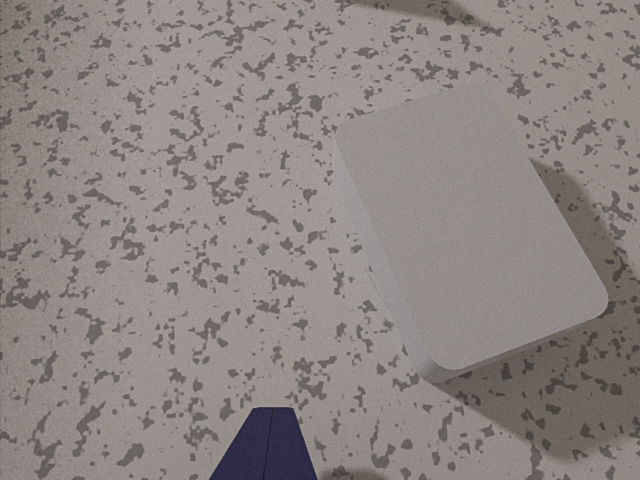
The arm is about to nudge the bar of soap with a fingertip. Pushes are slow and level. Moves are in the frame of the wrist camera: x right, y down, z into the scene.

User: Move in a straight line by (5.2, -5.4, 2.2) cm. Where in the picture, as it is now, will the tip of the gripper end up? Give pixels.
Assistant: (451, 216)

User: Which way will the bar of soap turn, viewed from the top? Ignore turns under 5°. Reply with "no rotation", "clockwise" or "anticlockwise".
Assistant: no rotation

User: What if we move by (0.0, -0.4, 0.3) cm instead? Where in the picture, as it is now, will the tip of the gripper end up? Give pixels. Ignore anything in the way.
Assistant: (275, 399)

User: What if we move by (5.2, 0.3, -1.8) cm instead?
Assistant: (494, 455)
